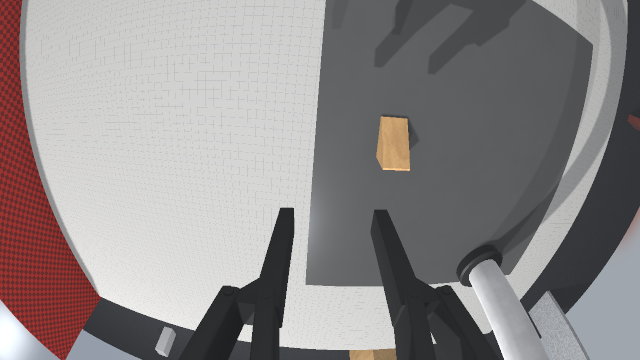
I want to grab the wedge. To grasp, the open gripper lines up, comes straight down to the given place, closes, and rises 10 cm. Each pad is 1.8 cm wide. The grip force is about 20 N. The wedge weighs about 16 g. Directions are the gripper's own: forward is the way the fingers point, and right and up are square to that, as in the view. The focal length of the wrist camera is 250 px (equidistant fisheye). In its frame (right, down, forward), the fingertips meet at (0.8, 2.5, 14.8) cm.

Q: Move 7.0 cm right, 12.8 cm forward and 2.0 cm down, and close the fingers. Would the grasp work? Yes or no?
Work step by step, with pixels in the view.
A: Open fingertips: (370, 165) and (409, 167)
Their height above the table: 1.2 cm
Way in: clear.
The fingers overlap it by 2.3 cm from their tips.
Width at the pads: 2.9 cm
Once gripped, the pads press on it head-on.
Weight: about 16 g
Center of mass: (393, 147), 1.7 cm horizontally from the middle of where it's gripped
The pads can hold that.
Answer: Yes
